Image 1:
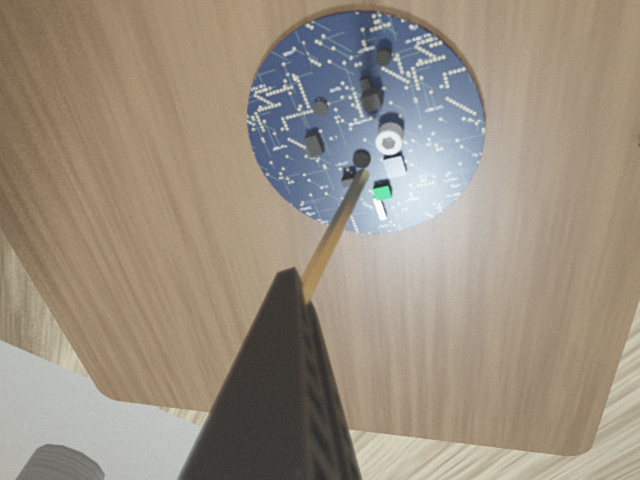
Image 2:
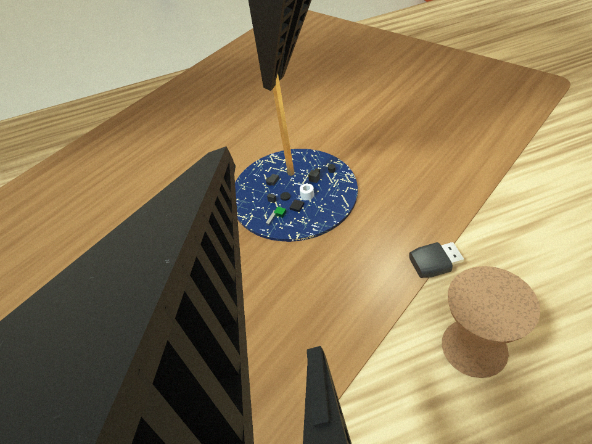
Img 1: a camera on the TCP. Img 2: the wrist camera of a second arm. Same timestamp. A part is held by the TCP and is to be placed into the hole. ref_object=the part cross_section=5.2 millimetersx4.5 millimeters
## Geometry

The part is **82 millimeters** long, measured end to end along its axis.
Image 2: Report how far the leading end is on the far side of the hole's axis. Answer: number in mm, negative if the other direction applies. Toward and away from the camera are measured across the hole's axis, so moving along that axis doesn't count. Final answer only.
2
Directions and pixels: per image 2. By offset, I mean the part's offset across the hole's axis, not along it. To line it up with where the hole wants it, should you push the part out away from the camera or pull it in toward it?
Pull in
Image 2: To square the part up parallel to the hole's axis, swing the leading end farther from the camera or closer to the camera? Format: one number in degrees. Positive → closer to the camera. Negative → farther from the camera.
-5
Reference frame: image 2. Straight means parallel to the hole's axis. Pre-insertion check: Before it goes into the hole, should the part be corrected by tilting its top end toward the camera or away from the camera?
Its top end should be tilted 5° toward the camera.
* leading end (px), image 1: [363, 174]
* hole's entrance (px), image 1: [388, 143]
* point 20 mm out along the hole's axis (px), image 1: [381, 170]
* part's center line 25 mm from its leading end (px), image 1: [345, 209]
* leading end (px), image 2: [291, 174]
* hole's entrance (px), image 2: [306, 188]
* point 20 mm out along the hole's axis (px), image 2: [303, 166]
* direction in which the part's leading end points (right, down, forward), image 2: [0.13, 0.72, 0.68]
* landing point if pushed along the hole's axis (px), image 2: [293, 188]
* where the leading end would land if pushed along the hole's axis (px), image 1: [369, 156]
